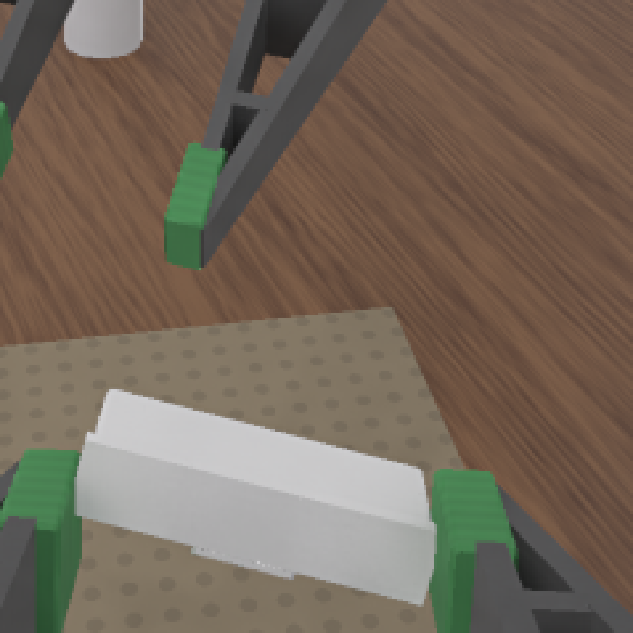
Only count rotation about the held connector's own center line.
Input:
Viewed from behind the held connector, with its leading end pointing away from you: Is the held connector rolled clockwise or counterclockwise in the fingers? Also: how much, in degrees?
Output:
13° clockwise
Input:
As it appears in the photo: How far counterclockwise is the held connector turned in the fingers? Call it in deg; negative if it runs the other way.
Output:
-13
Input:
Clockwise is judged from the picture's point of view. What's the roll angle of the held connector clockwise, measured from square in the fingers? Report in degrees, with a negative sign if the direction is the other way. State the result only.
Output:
13
